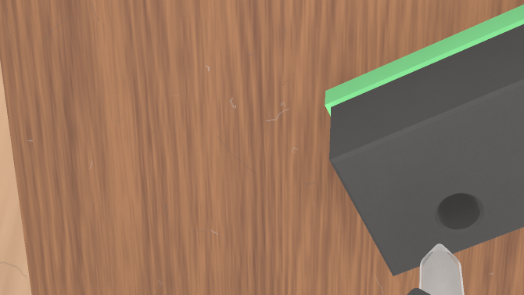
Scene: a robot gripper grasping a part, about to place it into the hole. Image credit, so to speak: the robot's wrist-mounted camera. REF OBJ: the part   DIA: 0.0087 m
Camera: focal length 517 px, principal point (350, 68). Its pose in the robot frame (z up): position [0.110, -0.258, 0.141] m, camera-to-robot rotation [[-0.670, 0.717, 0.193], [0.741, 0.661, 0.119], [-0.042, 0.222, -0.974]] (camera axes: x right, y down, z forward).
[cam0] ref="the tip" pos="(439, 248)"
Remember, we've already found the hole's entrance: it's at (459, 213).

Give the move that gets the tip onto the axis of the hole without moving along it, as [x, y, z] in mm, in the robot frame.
[-8.0, -0.8, 0.6]

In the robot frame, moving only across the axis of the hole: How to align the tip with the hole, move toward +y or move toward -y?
-y

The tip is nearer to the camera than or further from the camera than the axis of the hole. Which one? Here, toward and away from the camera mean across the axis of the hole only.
Further

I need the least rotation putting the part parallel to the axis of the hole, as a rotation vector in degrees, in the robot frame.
[-12, -1, 1]

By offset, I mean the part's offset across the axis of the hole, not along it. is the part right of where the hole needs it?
no

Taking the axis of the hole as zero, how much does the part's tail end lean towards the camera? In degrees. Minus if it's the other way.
9.8

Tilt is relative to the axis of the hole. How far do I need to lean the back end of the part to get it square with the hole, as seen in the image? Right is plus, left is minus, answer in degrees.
6.8°

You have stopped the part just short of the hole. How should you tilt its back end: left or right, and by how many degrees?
Right, 6.8°

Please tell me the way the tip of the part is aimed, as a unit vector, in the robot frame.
[-0.08, 0.07, -0.99]

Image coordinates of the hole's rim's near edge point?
(454, 196)

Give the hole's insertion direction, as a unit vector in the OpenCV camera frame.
[-0.02, -0.35, 0.93]

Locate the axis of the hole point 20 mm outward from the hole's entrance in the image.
(482, 278)

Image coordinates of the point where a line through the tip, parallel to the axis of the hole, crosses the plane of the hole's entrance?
(436, 237)

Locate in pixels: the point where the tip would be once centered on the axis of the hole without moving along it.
(463, 223)

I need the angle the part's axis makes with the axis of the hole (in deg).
11.9°
